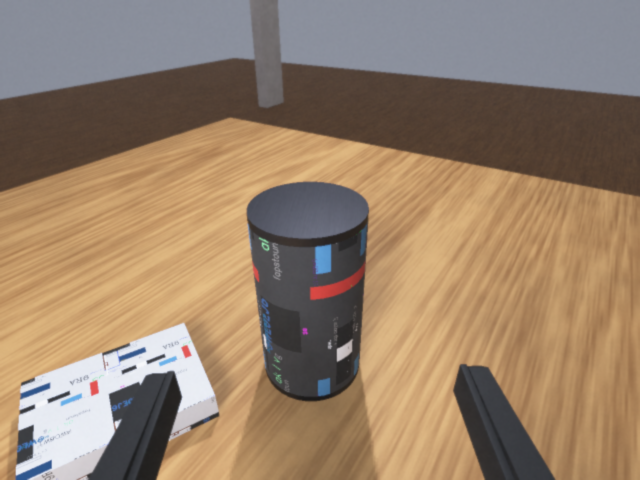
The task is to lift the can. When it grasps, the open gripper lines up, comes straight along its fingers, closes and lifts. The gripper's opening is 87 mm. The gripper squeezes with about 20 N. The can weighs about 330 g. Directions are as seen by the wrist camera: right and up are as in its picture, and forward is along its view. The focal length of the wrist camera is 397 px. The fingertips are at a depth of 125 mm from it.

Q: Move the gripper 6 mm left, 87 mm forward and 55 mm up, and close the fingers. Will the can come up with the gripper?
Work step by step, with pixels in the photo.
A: Open fingertips: (225, 221) and (389, 218)
Their height above the table: 118 mm
Way in: clear.
The fingers overlap it by 26 mm from their tips.
Width at the pads: 63 mm
Once gripped, the pads press on it about 10° from head-on.
Weight: about 330 g
Center of mass: (310, 293)
The pads can hold that.
Answer: Yes.

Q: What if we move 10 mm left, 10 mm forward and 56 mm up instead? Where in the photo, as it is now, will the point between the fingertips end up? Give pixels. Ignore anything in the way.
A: (287, 206)

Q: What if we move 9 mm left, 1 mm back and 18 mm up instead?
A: (287, 322)

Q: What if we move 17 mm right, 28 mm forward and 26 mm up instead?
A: (361, 285)

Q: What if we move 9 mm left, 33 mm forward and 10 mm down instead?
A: (296, 375)

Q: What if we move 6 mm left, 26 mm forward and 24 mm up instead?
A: (302, 291)

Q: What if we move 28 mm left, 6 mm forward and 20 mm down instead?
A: (234, 434)

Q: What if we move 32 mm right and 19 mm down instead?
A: (418, 440)
